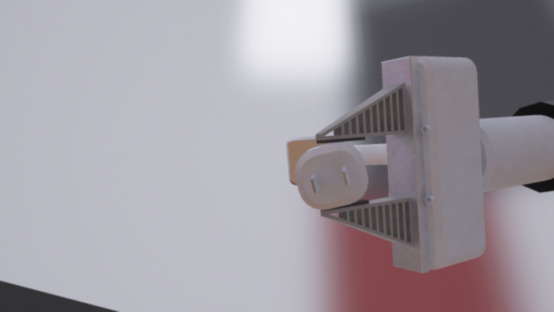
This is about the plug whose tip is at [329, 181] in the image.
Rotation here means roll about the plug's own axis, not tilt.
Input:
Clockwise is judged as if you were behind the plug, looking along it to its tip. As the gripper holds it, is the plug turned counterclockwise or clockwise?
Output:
Clockwise

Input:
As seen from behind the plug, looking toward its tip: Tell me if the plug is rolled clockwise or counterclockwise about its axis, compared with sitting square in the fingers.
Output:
Clockwise
